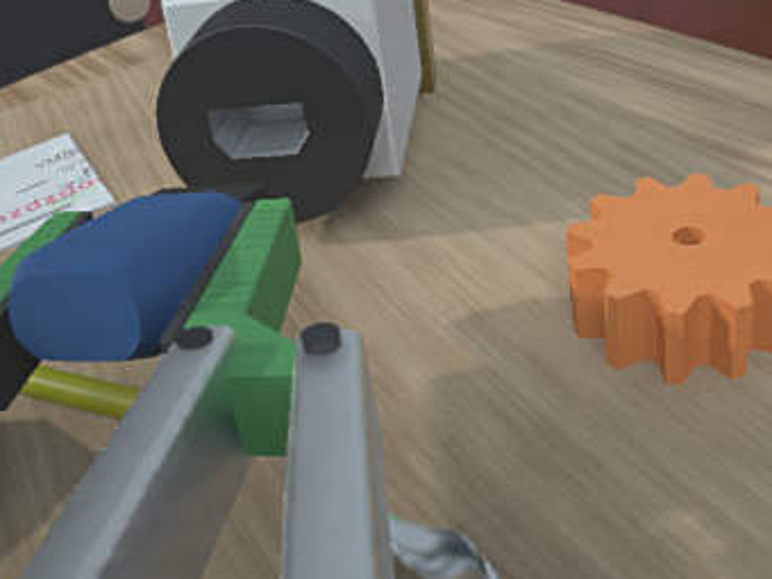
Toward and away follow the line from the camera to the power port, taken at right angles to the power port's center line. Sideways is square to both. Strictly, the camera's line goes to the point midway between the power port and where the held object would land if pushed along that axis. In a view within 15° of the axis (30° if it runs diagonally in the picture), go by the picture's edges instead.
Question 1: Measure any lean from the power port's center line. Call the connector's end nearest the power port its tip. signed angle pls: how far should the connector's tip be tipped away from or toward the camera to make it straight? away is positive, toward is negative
-14.5°
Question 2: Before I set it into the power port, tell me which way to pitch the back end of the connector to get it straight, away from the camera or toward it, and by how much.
Away from the camera by 14.5°
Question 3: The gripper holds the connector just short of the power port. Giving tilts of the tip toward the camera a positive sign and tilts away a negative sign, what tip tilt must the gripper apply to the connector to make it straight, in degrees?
+14.5°
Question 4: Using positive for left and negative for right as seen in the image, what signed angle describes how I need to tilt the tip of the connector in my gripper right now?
12.2°
